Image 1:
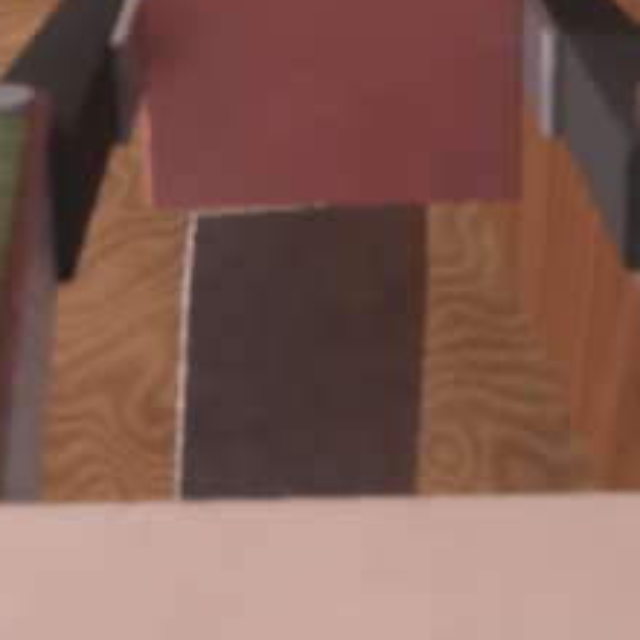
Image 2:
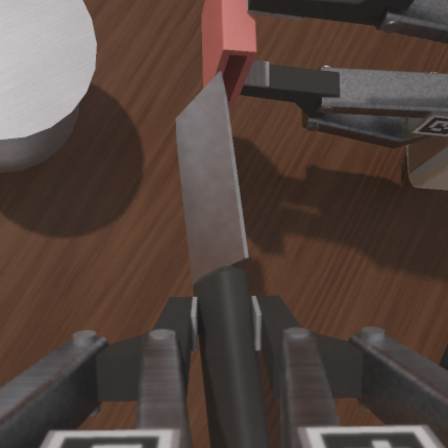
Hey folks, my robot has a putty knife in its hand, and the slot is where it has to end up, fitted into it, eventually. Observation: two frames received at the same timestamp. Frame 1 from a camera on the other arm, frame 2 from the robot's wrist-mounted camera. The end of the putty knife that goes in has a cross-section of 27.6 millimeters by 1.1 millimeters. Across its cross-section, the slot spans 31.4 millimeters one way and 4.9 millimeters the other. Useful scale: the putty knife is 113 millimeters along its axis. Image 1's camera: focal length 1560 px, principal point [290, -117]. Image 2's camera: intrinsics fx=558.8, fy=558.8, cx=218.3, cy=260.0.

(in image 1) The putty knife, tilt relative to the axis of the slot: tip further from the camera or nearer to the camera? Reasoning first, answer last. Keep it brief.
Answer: Tip at [313, 205]
20 mm back along its center line: [304, 388]
If it were straight, that would be at [316, 382]
The difference has a component of 7.2 px nearer to the camera
At about 4.45 px/mm, that's 7.2 / 4.45 = 1.6 mm
Its back end leans asin(1.6 / 20) = 5° that way, so its tip points further from the camera
So: Further
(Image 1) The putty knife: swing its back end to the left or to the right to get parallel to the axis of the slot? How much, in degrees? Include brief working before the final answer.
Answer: Tip at [313, 205]
20 mm back along its center line: [304, 388]
If it were straight, that would be at [316, 382]
The difference has a component of 12.1 px to the left
At about 9.3 px/mm, that's 12.1 / 9.3 = 1.3 mm
Its back end leans asin(1.3 / 20) = 4° that way, so its tip points to the right
So: Right, 4°
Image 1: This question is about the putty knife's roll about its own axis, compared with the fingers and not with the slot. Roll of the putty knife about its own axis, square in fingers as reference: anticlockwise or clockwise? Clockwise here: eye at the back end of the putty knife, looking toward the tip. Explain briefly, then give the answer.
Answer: Across its tip, its midline runs from [194, 214] to [425, 198]
Square in the fingers, that would run from [191, 194] to [438, 217]
So it's rolled about 31° clockwise
So: Clockwise
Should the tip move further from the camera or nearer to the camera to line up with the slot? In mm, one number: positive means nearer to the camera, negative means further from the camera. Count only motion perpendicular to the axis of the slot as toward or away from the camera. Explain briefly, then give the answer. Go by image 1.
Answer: Image 1: tip at [313, 205], slot at [333, 187]
Image 2: tip at [197, 96], slot at [227, 84]
Let g be the gap along the axis, d the offset away from image 1's camera, and s the offset to the right in image 1
s ≈ -2.1 mm
In image 1 it looks 1.8 mm out along the axis: 0.94 g - 0.35 d = 1.8
In image 2 it looks -9.1 mm across the axis (right is positive): -0.98 d - 0.19 s = -9.1
Solving: g = 5.5 mm, d = 9.7 mm
So: 9.7
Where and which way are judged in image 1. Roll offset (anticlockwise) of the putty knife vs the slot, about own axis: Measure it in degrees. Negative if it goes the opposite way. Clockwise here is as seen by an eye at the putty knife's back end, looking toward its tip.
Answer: -21
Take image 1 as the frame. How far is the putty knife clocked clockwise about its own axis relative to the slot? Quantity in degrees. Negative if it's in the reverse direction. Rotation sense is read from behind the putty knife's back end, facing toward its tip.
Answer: 21
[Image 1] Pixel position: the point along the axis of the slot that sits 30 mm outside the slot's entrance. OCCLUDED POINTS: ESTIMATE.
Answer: [338, 468]
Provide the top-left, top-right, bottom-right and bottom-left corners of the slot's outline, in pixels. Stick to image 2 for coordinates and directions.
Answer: [229, 54], [247, 56], [226, 109], [211, 108]
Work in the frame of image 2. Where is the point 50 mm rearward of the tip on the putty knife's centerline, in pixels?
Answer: [216, 260]
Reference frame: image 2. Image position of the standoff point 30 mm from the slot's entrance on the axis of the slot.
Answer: [230, 179]
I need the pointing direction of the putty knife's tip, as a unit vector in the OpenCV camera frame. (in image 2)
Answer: [-0.12, -0.96, 0.26]
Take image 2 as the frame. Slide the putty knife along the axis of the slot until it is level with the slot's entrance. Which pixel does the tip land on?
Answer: [196, 79]
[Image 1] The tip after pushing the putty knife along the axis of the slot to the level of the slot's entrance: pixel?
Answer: [312, 155]
